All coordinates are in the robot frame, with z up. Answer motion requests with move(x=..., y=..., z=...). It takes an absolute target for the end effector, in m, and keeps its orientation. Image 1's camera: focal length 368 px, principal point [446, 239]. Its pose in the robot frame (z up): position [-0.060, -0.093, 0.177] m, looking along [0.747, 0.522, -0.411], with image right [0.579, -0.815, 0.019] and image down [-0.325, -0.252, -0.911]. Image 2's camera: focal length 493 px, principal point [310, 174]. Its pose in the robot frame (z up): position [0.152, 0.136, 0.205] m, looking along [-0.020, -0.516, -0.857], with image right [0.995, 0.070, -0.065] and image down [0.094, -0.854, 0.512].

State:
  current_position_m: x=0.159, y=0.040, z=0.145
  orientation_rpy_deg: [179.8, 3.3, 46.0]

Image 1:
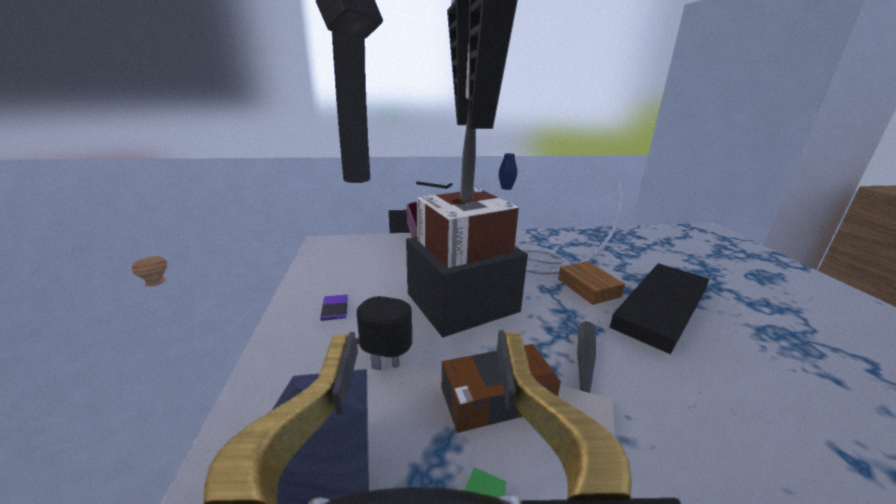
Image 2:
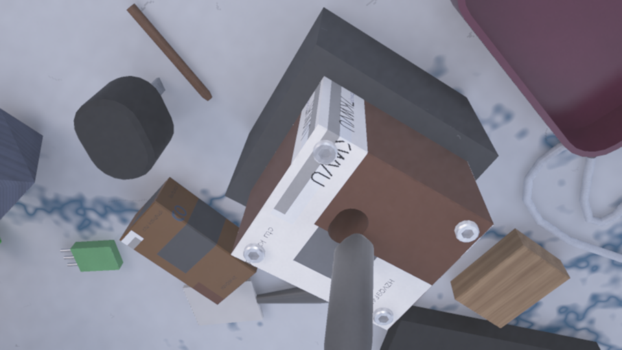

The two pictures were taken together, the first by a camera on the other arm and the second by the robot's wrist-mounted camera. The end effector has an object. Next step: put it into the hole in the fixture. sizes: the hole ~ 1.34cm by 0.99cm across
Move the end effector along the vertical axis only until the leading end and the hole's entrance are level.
move(x=0.159, y=0.040, z=0.145)
